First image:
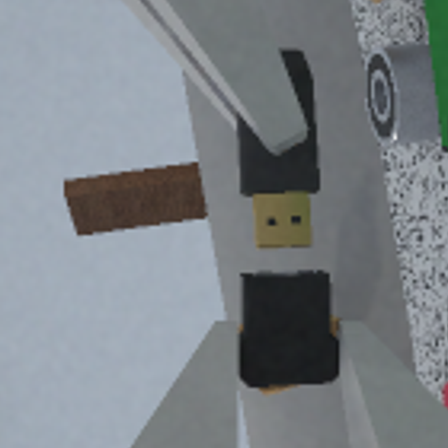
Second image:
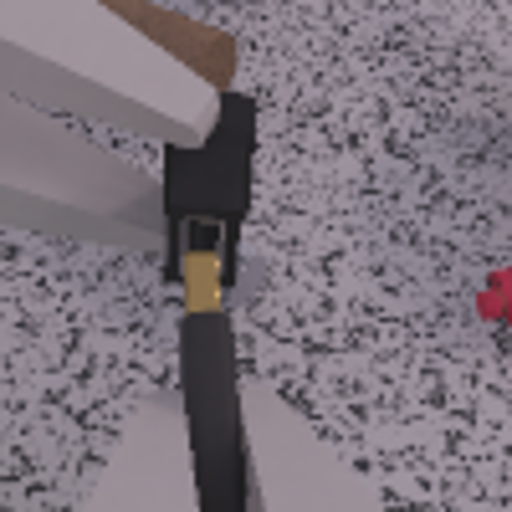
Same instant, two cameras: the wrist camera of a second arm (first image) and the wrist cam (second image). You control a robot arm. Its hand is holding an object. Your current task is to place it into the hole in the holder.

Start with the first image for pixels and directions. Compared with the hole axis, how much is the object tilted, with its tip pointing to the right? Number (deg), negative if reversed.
1.5
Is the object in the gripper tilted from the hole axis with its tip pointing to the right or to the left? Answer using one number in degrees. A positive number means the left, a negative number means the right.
-1.5
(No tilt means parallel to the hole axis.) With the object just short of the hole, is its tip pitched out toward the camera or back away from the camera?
Out toward the camera
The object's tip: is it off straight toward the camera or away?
Toward, by 7.1°.
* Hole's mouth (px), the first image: [284, 273]
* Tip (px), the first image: [283, 247]
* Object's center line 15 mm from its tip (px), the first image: [279, 180]
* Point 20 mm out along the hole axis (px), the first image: [281, 182]
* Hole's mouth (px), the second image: [202, 248]
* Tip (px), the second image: [199, 278]
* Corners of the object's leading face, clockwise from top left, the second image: [184, 252], [216, 251], [213, 303], [183, 304]
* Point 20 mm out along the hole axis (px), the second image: [192, 359]
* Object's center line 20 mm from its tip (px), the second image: [208, 393]
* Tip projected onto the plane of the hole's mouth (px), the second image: [201, 248]
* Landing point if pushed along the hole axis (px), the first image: [284, 273]
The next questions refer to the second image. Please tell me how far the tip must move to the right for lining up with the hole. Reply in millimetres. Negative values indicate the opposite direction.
0.0
